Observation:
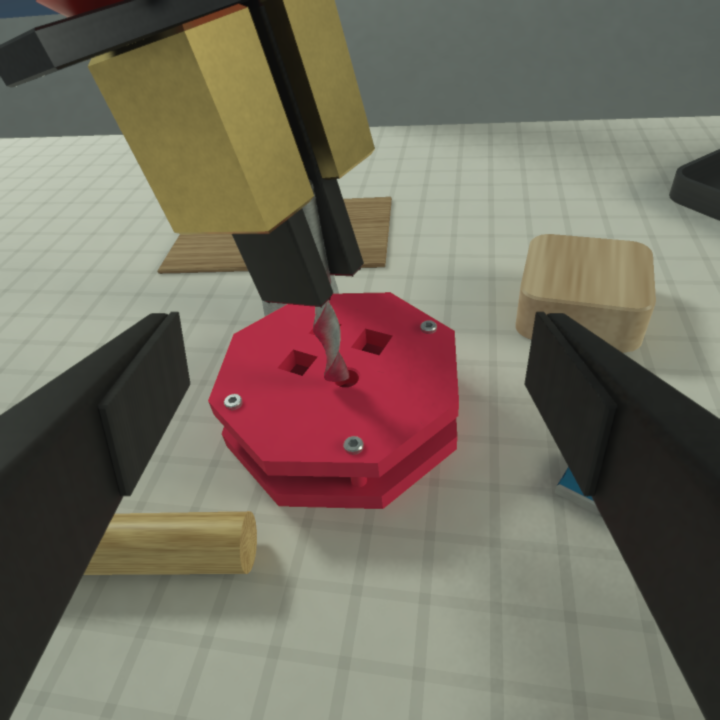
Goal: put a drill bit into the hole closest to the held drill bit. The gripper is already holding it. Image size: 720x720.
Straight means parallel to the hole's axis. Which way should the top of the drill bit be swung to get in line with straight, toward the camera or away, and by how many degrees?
Away from the camera, 2°
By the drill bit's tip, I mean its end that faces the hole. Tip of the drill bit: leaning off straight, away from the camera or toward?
Away
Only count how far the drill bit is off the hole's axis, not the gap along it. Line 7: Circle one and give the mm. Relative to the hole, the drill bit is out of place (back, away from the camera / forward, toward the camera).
Forward, toward the camera, 3.0 mm
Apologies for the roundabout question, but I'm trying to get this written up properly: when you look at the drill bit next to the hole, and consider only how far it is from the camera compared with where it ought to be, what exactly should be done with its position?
Move it farther from the camera
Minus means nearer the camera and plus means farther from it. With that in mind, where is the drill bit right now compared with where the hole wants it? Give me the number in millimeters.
-3.0 mm
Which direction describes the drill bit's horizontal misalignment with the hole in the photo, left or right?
Left
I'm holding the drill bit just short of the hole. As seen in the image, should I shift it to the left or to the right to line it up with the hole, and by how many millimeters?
To the right, 3.1 mm
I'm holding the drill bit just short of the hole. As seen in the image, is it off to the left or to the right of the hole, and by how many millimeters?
To the left, 3.1 mm
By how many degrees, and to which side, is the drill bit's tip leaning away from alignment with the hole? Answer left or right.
2 degrees, right
